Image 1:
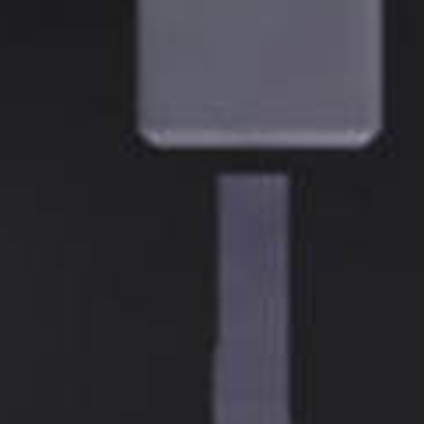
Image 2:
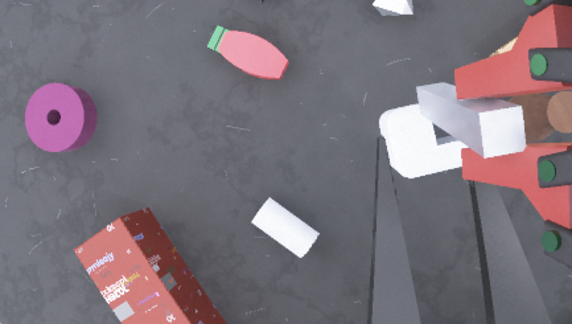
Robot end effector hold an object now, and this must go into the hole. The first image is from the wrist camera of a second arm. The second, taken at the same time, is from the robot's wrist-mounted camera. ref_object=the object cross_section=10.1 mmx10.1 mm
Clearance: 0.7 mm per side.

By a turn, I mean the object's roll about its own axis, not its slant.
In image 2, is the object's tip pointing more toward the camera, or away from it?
Away

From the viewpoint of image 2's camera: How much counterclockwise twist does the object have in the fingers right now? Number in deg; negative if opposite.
5
